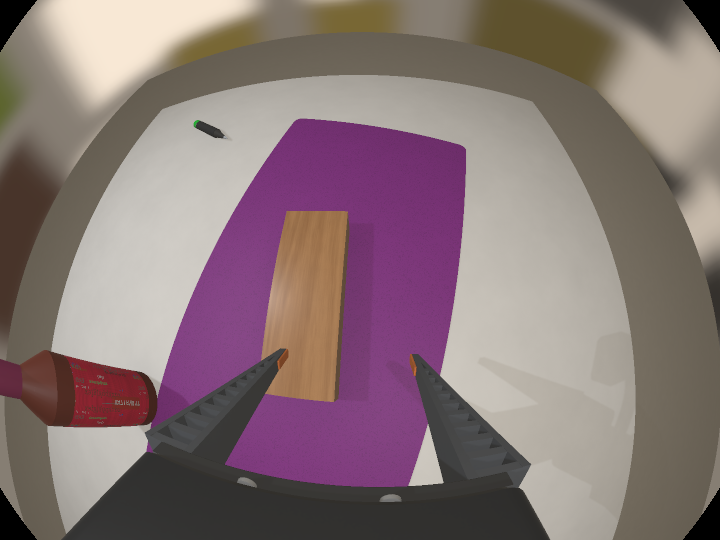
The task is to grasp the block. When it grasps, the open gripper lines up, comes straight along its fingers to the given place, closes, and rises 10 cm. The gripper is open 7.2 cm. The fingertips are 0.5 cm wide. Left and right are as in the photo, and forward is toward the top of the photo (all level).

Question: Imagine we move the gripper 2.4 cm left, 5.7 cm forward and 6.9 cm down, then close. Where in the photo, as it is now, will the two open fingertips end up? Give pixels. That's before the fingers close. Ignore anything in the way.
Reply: (288, 297) and (366, 300)

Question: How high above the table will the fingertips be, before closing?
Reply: 2.2 cm

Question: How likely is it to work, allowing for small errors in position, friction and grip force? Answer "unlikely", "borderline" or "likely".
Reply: unlikely
